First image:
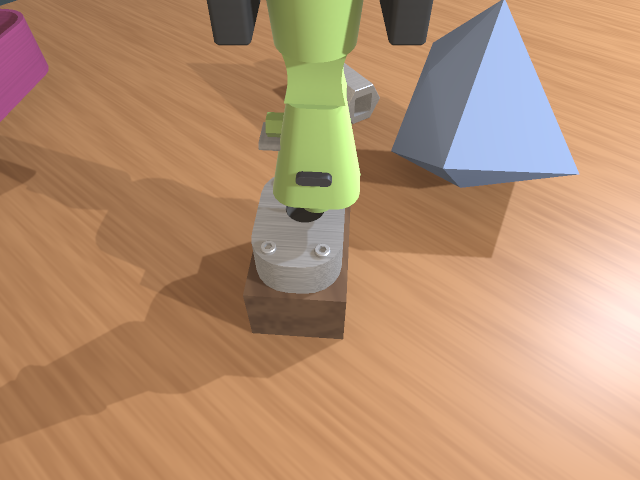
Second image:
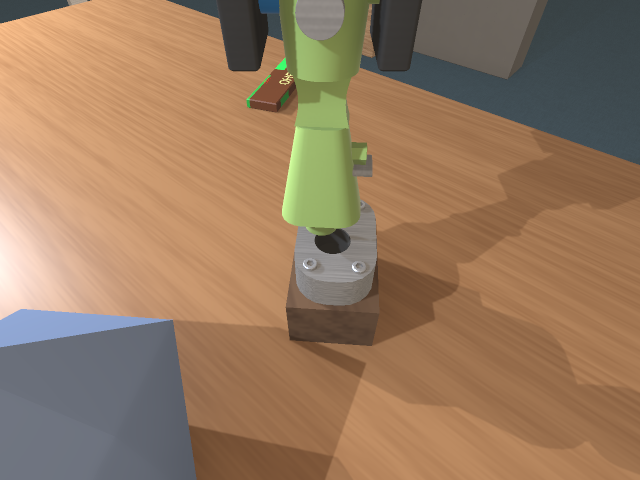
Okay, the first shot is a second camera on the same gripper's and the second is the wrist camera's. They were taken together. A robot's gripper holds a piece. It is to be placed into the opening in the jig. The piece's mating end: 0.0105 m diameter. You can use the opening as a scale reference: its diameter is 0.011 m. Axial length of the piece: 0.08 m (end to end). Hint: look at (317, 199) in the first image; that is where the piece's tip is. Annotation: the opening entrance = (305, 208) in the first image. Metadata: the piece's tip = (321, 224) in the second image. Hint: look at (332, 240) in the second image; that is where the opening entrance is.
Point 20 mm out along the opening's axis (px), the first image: (303, 154)
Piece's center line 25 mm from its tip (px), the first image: (316, 129)
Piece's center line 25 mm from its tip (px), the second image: (322, 154)
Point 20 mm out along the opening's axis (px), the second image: (334, 192)
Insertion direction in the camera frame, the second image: [0.00, 0.67, 0.74]
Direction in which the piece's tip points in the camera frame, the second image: [0.00, 0.72, 0.69]
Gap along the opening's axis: 5.3 mm
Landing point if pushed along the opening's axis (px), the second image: (321, 236)
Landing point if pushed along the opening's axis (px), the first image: (317, 212)
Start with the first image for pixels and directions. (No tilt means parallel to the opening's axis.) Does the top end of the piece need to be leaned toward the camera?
No
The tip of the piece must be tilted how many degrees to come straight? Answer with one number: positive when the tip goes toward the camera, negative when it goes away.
+4°
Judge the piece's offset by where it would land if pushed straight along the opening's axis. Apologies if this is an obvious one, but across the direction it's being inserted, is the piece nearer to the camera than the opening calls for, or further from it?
nearer
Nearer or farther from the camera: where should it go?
farther
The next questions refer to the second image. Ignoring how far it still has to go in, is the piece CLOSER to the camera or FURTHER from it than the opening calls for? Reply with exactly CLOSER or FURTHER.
FURTHER
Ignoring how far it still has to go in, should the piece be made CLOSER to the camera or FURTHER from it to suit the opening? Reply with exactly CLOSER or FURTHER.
CLOSER
